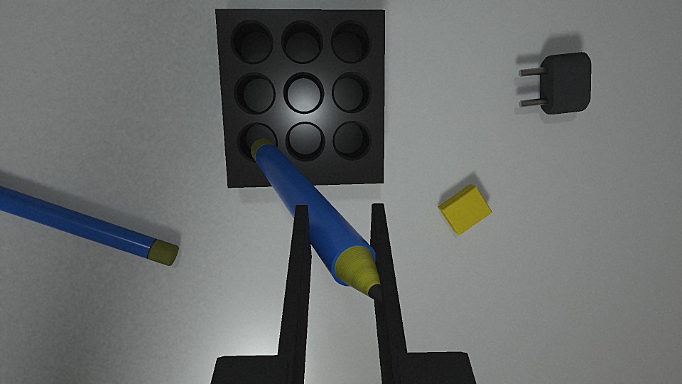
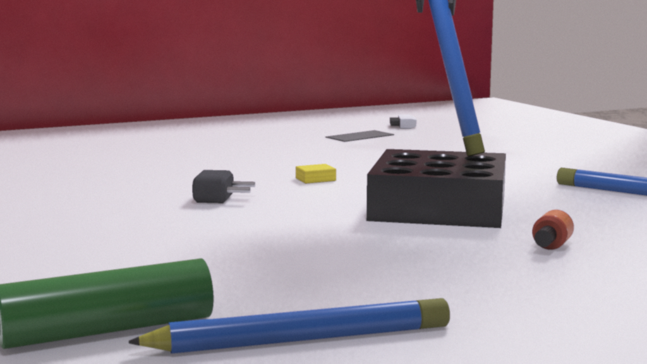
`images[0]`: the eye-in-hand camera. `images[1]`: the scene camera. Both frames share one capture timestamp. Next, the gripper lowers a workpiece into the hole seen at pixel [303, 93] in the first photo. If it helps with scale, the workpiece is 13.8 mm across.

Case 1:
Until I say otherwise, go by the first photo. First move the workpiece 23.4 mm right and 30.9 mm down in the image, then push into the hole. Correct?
No. That move goes the wrong way. Tilt the workpiece's rear end 16° left and 9° up in the image, pivoting on its lower end. Shift the workpiece 23.4 mm right and 30.9 mm up in the image. Then push it straight in.
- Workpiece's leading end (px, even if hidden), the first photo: (262, 149)
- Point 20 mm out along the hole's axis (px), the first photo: (303, 91)
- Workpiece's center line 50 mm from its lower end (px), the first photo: (284, 176)
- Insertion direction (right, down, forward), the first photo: [-0.09, -0.20, 0.98]
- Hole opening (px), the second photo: (439, 164)
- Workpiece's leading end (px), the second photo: (476, 154)
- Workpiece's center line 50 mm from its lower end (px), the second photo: (459, 88)
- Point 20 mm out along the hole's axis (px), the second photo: (440, 136)
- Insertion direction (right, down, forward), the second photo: [0.00, 0.98, 0.21]
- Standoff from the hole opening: 2.0 mm
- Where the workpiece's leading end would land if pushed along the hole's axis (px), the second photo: (476, 157)
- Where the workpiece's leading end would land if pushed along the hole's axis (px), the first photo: (263, 149)
